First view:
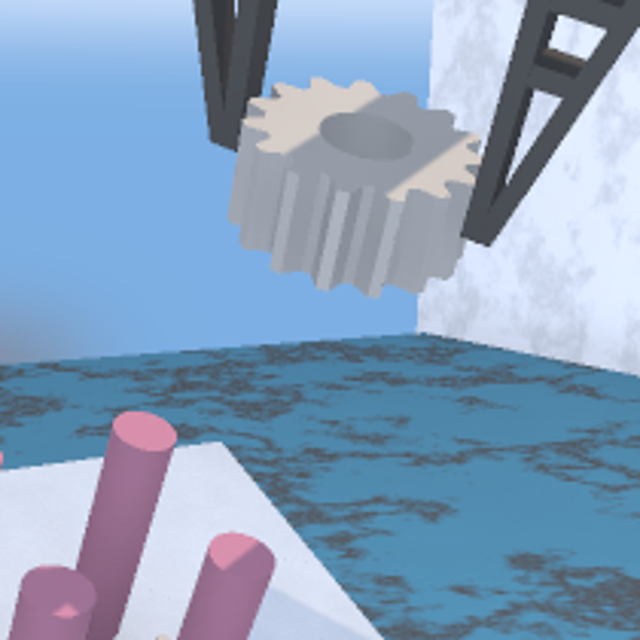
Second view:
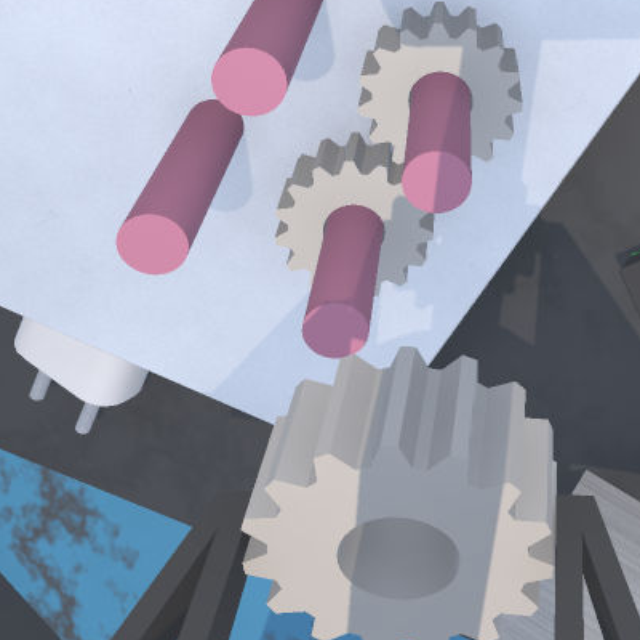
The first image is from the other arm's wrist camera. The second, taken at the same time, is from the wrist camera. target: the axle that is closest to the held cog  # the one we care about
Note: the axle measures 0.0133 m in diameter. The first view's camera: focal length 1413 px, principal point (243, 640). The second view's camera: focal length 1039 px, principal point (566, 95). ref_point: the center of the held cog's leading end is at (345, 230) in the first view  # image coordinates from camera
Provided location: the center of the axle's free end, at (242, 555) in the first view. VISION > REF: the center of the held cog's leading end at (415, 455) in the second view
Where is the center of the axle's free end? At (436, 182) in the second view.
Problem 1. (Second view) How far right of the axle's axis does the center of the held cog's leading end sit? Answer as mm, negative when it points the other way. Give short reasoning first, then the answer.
Leading end at (415, 455), axle at (436, 182)
Gap along the axis ≈ 69.2 mm
Pushed straight on, it lands at (430, 200)
Its miss has a component of 5.6 px left
Scale that way ≈ 5.27 px/mm
Offset = 5.6 / 5.27 = 1.1 mm
Answer: -1.1
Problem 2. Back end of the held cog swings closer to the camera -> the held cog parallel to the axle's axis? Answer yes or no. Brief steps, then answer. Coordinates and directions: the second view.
If it were straight, the held cog would be seen about 42° from end-on
It's seen about 48° from end-on
Its back end leans 48 - 42 = 6° farther from the camera, so its leading end points closer to the camera
Answer: yes
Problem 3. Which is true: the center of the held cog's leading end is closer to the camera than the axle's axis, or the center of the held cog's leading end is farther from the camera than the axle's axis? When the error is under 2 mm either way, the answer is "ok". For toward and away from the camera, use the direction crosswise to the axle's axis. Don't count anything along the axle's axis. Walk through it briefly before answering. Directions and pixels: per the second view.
The second view: leading end at (415, 455), axle at (436, 182)
The first view: leading end at (345, 230), axle at (242, 555)
Let g be the gap along the axis, d the offset away from the second view's camera, and s the offset to the right in the second view
s ≈ -1.1 mm
In the second view it looks 35.4 mm out along the axis: 0.46 g + 0.89 d + 0.01 s = 35.4
In the first view it looks 52.7 mm out along the axis: 0.79 g - 0.58 d - 0.18 s = 52.7
Solving: g = 69.4 mm, d = 3.9 mm
Answer: farther
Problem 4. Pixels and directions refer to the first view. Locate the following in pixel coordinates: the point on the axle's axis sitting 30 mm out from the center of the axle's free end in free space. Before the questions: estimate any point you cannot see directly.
(288, 427)
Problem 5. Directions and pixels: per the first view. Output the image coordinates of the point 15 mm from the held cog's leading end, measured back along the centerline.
(365, 140)
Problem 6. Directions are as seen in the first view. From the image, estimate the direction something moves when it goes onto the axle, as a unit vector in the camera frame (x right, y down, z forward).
[-0.27, 0.71, 0.65]
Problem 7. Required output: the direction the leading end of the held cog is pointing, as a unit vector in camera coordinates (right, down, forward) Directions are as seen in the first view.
[-0.15, 0.69, 0.71]
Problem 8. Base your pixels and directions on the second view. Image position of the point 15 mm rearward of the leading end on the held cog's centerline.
(399, 554)
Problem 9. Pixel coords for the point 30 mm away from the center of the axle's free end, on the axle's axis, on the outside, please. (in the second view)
(432, 267)
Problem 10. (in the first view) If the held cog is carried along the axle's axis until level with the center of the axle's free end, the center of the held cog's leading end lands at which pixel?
(227, 561)
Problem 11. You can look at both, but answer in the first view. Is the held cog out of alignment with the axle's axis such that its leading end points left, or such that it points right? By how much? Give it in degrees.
right, 6 deg
